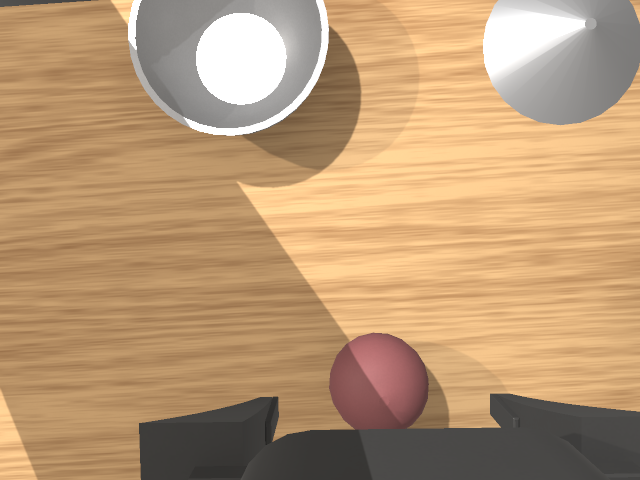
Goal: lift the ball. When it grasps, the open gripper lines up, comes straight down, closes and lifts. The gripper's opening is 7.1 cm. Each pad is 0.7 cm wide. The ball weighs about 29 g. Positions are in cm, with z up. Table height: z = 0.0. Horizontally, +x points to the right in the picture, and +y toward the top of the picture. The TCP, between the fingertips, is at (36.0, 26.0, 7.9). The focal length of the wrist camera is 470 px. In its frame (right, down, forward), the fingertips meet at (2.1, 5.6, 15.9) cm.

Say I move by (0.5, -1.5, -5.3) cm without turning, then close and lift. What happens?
It's held firmly, and lifts cleanly.

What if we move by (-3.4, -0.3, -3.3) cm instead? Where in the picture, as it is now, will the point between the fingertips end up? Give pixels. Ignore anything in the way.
(291, 382)

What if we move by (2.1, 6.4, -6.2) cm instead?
(415, 219)

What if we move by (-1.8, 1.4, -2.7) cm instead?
(330, 343)

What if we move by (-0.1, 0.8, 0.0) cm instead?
(380, 380)
